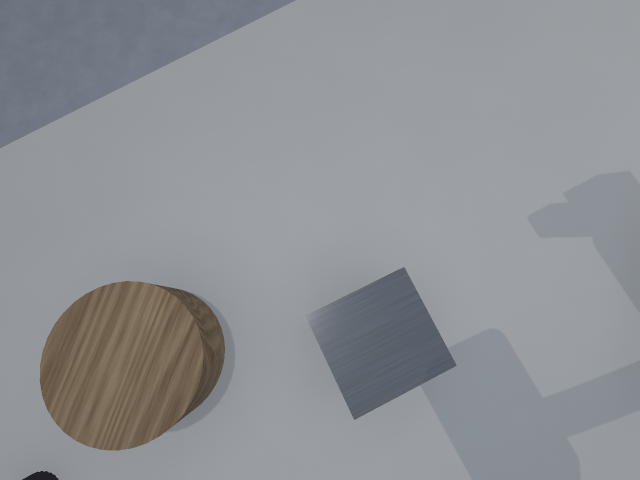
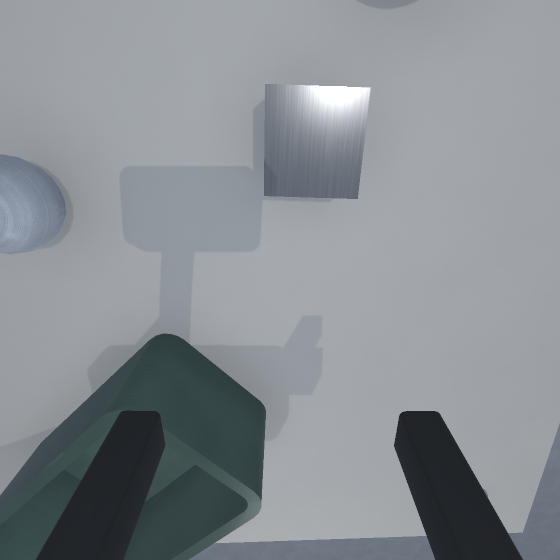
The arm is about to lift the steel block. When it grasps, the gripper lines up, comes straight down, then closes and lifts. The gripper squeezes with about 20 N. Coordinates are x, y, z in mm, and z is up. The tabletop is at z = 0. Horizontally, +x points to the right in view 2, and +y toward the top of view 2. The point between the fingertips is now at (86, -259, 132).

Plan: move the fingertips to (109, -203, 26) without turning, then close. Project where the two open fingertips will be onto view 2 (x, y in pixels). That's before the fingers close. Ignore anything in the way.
(257, 191) and (392, 191)

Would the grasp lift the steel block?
Yes

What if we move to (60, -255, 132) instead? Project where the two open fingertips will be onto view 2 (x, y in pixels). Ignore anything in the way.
(77, 419) and (312, 420)

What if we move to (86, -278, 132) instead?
(171, 473) and (388, 473)

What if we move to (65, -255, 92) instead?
(141, 344) and (315, 344)
